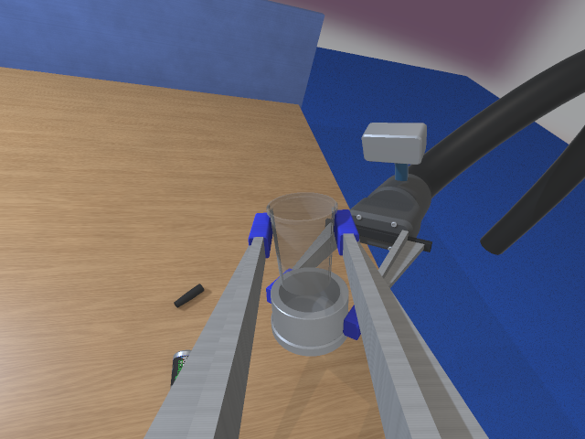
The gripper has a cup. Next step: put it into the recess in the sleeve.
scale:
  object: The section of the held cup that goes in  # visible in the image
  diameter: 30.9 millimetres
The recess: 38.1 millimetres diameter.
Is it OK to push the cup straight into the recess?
Yes. It's lined up and straight, so guide it straight in.
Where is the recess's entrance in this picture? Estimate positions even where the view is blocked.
(309, 290)
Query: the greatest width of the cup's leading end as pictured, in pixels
50 px
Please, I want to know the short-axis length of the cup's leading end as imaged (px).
31 px
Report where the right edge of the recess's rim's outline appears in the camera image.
(340, 289)
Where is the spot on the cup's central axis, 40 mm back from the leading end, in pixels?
(302, 220)
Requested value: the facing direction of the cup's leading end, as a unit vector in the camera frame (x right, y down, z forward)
[0.06, 0.90, 0.44]
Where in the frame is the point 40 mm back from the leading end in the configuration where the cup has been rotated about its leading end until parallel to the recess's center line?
(303, 220)
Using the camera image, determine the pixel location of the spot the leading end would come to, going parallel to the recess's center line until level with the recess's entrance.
(305, 287)
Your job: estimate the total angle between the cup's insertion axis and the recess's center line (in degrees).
1 deg
